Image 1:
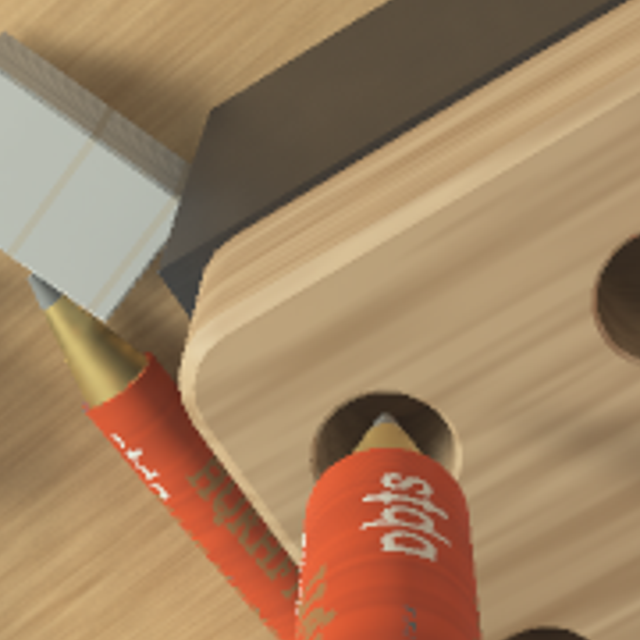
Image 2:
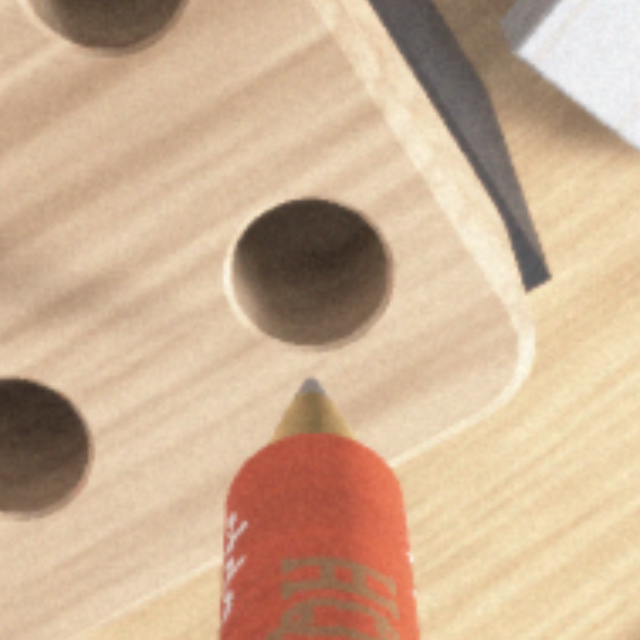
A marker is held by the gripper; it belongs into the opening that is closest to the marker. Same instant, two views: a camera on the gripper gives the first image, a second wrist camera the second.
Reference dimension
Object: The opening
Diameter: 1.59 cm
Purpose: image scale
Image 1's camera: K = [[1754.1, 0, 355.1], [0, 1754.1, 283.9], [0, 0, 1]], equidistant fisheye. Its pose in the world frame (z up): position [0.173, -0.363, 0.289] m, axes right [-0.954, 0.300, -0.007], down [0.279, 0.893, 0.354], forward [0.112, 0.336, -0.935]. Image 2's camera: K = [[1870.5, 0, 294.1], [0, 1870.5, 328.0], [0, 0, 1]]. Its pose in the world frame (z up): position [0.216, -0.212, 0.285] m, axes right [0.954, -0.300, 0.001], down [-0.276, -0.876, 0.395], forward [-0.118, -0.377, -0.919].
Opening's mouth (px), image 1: (386, 458)
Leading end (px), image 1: (386, 420)
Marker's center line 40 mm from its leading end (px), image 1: (387, 604)
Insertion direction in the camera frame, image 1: [0.01, -0.35, 0.94]
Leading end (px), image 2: (311, 384)
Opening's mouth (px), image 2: (309, 275)
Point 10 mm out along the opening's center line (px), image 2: (310, 314)
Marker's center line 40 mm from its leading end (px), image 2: (318, 615)
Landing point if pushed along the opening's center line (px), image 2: (310, 352)
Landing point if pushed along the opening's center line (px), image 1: (385, 390)
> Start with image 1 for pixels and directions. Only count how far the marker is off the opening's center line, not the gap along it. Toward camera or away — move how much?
8 mm away from the camera.
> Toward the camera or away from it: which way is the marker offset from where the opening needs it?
Toward
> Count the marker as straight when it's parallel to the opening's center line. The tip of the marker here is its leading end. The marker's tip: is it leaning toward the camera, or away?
away
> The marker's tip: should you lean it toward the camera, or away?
toward
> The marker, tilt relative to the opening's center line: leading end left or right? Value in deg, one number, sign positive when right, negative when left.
0
